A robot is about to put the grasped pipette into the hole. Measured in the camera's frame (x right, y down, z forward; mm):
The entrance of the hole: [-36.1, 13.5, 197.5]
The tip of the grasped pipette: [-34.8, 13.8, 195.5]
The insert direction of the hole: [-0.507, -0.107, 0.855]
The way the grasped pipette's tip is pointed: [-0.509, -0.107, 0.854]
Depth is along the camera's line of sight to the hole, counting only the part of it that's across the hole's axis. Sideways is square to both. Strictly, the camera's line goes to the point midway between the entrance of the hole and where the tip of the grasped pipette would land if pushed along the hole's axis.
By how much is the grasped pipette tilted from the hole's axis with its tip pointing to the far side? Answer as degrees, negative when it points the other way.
0
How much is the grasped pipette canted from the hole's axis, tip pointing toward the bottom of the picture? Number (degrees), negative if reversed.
0
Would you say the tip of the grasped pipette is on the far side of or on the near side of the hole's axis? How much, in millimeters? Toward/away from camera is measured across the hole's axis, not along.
0 mm
